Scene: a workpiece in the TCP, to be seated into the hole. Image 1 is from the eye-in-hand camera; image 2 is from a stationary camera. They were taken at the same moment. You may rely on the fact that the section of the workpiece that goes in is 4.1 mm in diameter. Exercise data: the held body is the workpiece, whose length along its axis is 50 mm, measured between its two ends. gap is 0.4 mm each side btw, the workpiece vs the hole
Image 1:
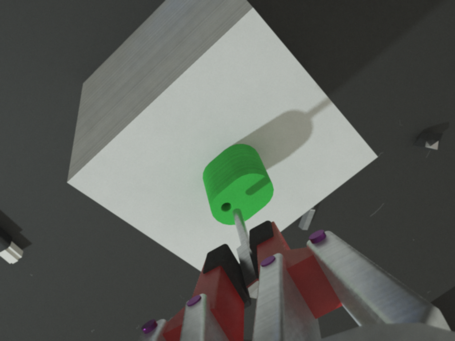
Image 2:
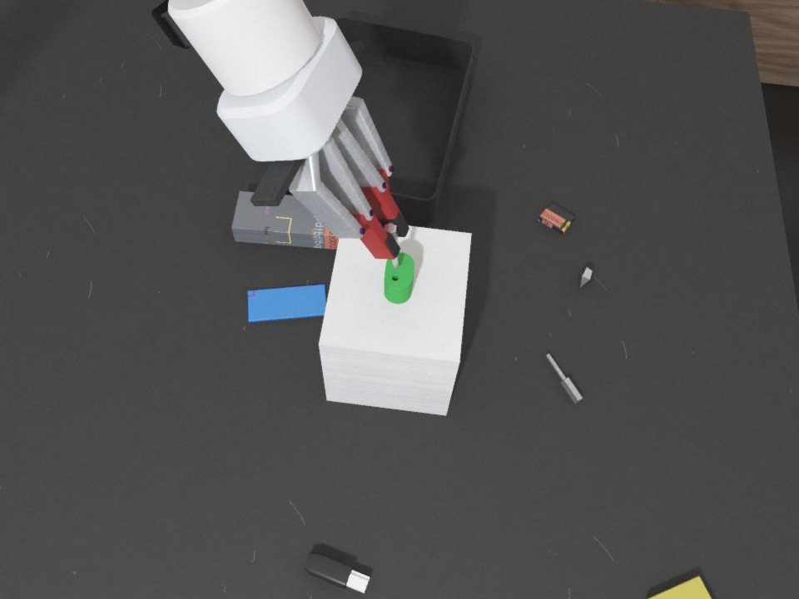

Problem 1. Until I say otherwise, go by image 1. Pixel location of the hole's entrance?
x=226, y=207
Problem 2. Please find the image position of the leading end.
x=236, y=212
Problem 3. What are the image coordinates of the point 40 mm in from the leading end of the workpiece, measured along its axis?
x=253, y=270
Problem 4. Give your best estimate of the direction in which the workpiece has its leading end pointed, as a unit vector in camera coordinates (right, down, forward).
[-0.14, -0.45, 0.88]
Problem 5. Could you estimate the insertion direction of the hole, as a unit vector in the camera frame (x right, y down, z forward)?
[-0.19, -0.54, 0.82]
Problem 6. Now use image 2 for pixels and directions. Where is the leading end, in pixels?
x=396, y=268
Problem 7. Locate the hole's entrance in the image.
x=395, y=277
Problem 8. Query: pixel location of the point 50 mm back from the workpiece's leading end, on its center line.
x=389, y=227
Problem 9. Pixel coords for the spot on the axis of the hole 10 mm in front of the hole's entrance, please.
x=395, y=271
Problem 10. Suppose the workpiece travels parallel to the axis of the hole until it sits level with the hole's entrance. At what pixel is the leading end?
x=395, y=273
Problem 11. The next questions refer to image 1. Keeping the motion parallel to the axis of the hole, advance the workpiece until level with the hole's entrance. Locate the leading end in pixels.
x=233, y=201
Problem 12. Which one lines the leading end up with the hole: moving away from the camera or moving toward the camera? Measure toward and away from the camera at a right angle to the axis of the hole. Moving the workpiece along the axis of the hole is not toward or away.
away
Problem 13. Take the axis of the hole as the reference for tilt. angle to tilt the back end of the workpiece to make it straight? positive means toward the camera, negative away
-7°
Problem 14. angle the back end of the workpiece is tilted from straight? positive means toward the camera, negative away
+7°
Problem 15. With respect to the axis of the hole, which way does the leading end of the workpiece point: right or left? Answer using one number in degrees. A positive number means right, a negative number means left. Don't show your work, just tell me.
1
